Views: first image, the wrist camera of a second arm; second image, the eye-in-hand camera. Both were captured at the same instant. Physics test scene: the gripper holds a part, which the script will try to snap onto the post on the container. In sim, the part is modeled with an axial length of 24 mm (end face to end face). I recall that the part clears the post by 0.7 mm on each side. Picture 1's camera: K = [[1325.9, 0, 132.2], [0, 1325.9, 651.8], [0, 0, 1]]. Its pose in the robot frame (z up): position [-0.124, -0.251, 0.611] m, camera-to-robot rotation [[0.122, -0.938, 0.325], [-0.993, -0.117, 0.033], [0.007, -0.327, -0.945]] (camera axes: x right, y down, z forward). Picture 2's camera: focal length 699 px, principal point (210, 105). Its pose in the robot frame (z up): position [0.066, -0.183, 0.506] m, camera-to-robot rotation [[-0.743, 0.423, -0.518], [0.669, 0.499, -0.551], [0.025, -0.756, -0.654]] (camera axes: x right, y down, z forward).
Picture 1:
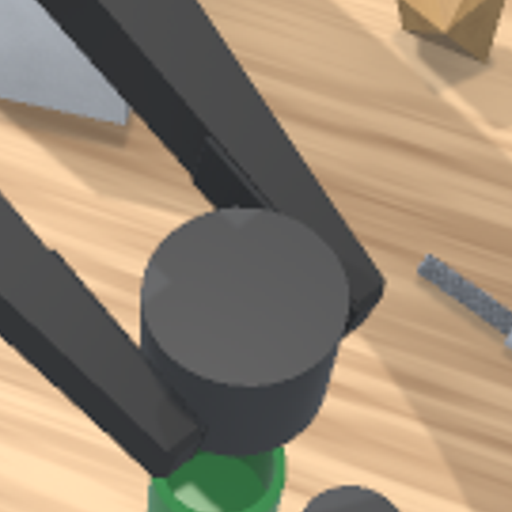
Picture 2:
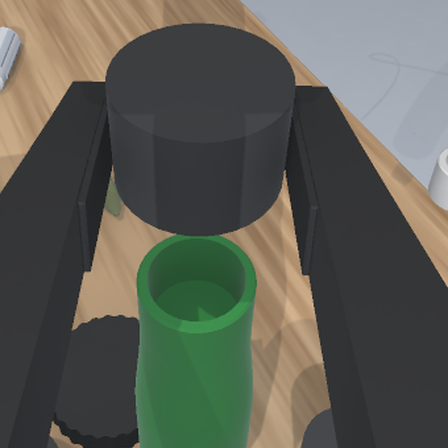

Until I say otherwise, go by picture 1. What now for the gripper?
It's lined up and straight, so slide it straight on.
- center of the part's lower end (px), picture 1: (233, 372)
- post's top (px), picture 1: (218, 463)
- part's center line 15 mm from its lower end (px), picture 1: (240, 325)
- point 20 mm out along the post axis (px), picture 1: (225, 414)
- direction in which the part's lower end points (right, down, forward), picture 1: [-0.01, 0.33, 0.94]
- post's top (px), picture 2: (196, 277)
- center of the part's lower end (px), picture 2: (198, 170)
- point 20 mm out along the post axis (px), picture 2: (197, 221)
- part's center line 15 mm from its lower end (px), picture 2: (200, 114)
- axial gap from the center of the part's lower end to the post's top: 35.5 mm
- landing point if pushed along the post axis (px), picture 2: (196, 276)
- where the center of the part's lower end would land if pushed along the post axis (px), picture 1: (219, 464)
